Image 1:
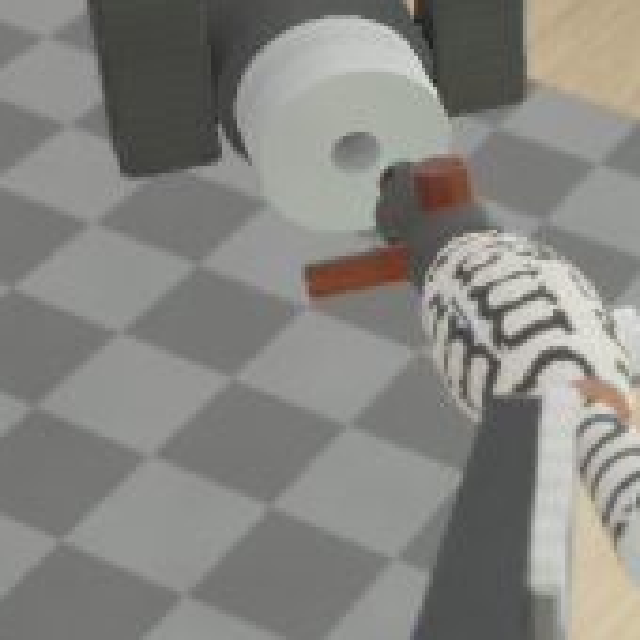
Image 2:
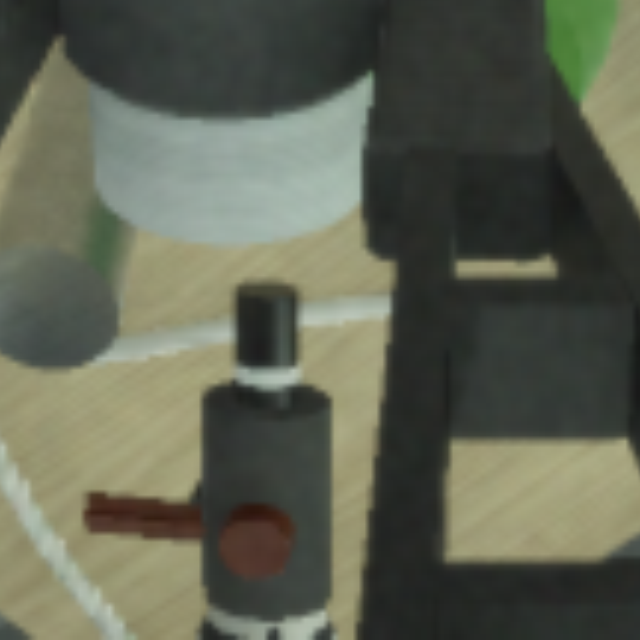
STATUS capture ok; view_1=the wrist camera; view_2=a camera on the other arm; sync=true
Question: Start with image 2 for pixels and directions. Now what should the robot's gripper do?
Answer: Tilt the gripped fitting's back end 3.4° right and 17.4° away from the camera, pivoting on its leading end. Move the gripped fitting 1.8 mm left and 2.2 mm away from the camera. Then push it straight in.
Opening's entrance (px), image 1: (356, 153)
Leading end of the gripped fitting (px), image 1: (402, 182)
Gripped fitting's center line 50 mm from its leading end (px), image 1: (570, 403)
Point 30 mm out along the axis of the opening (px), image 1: (452, 357)
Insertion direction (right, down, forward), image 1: [-0.38, -0.63, 0.67]
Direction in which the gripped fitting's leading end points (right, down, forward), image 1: [-0.37, -0.38, 0.85]
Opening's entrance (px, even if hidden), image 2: (233, 174)
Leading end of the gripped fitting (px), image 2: (267, 289)
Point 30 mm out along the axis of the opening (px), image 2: (254, 507)
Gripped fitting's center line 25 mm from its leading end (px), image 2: (267, 610)
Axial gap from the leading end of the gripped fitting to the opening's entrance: 8.1 mm
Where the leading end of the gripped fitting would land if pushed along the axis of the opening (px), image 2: (261, 189)
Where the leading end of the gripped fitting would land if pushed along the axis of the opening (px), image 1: (377, 131)
